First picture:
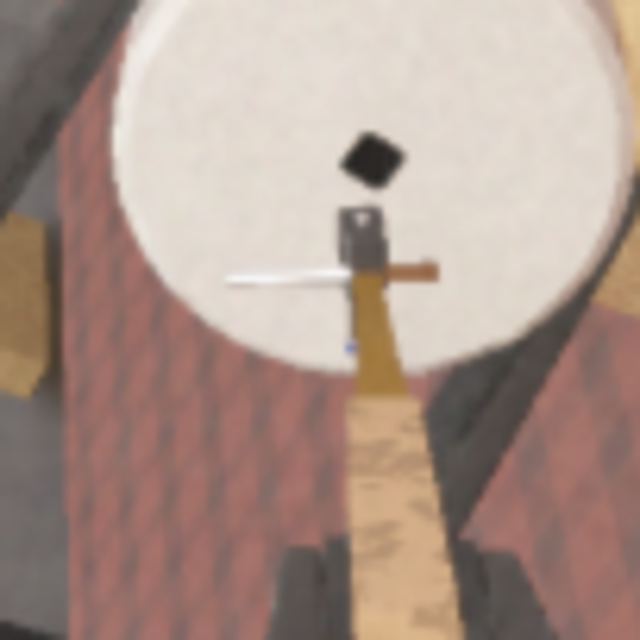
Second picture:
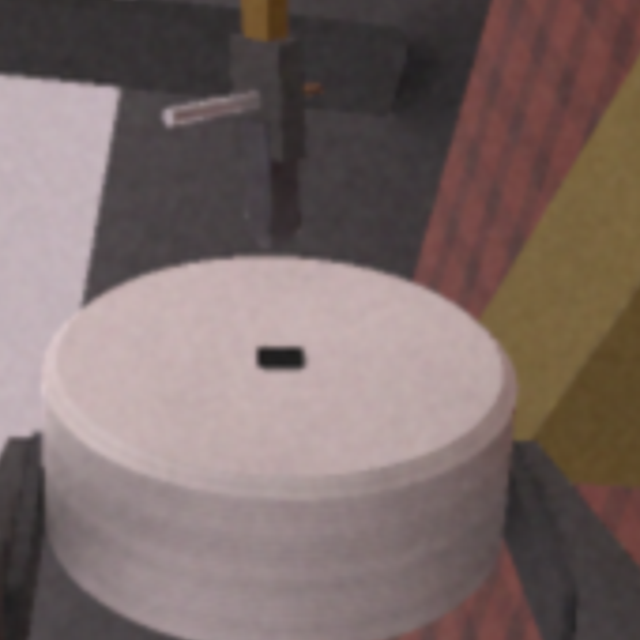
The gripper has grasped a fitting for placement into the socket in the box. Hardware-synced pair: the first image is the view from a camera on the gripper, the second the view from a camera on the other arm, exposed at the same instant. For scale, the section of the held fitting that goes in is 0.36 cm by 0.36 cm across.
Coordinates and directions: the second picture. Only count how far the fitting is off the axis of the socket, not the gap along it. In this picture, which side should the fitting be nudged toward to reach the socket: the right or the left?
It should be nudged toward the right.

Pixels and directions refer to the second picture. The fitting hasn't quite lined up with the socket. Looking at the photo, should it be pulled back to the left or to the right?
It should be pulled back to the right.

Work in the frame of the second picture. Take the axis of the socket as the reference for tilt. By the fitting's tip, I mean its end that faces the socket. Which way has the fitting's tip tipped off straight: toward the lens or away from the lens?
Toward the lens, by 9°.

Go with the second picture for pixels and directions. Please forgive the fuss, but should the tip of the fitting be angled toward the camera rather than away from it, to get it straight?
No

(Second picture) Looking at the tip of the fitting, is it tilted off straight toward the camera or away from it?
Toward

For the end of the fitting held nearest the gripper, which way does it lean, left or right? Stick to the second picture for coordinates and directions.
left

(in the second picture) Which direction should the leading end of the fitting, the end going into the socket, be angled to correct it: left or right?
left

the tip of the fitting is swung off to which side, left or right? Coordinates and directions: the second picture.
right
